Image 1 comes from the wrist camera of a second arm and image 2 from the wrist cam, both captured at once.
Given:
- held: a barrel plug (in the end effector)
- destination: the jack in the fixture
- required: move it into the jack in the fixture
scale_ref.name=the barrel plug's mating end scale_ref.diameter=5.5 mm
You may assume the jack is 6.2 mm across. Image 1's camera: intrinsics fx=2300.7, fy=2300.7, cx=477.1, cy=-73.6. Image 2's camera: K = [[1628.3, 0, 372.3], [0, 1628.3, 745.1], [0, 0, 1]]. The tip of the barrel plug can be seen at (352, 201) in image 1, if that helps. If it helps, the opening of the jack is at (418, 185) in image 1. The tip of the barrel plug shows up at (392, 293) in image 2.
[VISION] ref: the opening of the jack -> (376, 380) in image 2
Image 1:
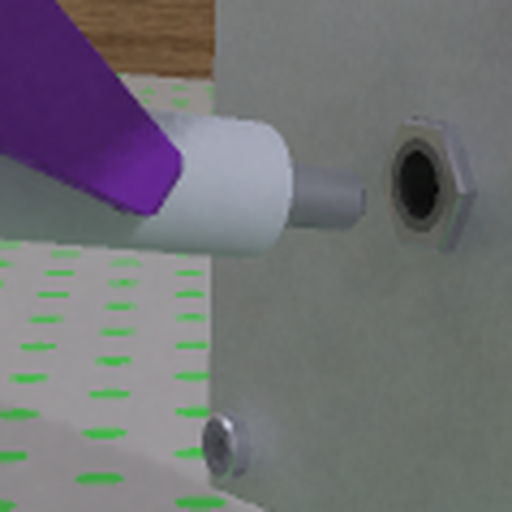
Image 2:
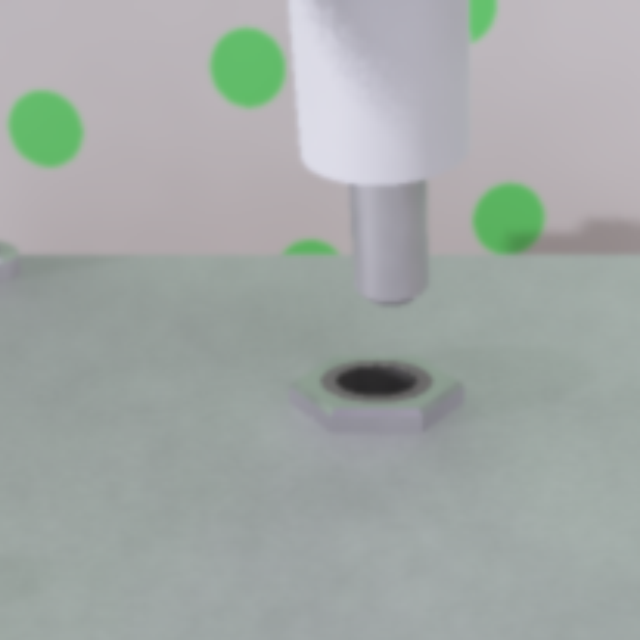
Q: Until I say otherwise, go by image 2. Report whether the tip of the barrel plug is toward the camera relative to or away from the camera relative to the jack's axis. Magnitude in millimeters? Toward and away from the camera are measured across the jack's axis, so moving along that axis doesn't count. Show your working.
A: Image 2: tip at (392, 293), jack at (376, 380)
Image 1: tip at (352, 201), jack at (418, 185)
Let g be the gap along the axis, d the offset away from image 2's camera, and s the offset to the right in image 2
s ≈ 1.2 mm
In image 2 it looks 6.3 mm out along the axis: 0.93 g + 0.37 d = 6.3
In image 1 it looks 1.0 mm across the axis (down is positive): 0.99 d - 0.15 s = 1.0
Solving: g = 6.3 mm, d = 1.2 mm
Answer: Away, 1.2 mm
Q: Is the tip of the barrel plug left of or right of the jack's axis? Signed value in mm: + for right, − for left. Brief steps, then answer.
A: Tip at (392, 293), jack at (376, 380)
Gap along the axis ≈ 6.3 mm
Pushed straight in, it lands at (391, 375)
Its miss has a component of 15.2 px right
Scale that way ≈ 13.16 px/mm
Offset = 15.2 / 13.16 = 1.2 mm
Answer: 1.2
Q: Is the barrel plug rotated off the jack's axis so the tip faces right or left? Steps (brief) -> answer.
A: Tip at (392, 293)
20 mm back along its center line: (379, 14)
If it were straight, that would be at (394, 1)
The difference has a component of 14.8 px left
At about 15.05 px/mm, that's 14.8 / 15.05 = 1.0 mm
Its tail end leans asin(1.0 / 20) = 3° that way, so its tip points right
Answer: Right
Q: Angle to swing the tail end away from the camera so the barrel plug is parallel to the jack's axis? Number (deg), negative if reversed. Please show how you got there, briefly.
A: If it were straight, the barrel plug would be seen about 71° from end-on
It's seen about 62° from end-on
Its tail end leans 71 - 62 = 9° toward the camera, so its tip points away from the camera
Answer: 9
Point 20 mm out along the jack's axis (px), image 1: (227, 199)
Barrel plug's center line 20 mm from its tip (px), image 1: (163, 181)
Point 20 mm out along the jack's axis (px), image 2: (377, 104)
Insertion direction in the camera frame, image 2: [0.00, 0.83, 0.56]
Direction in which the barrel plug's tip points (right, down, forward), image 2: [0.05, 0.73, 0.68]
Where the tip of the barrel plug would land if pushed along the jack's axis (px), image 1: (410, 196)
